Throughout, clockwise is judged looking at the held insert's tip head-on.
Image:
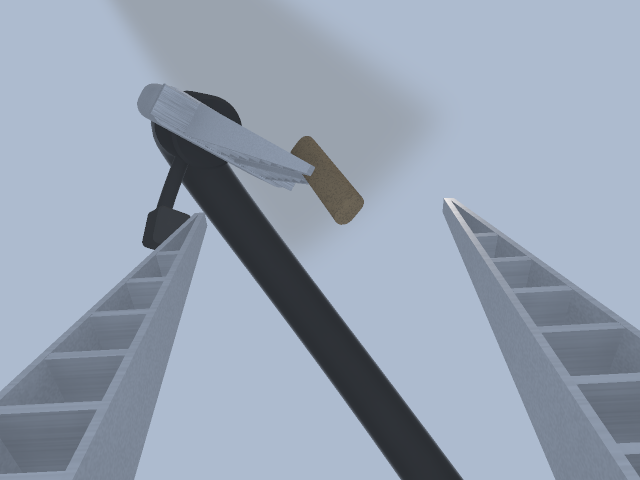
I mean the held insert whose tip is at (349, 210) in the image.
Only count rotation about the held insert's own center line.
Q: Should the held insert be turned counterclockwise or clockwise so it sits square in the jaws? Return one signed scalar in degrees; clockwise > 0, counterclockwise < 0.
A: 0
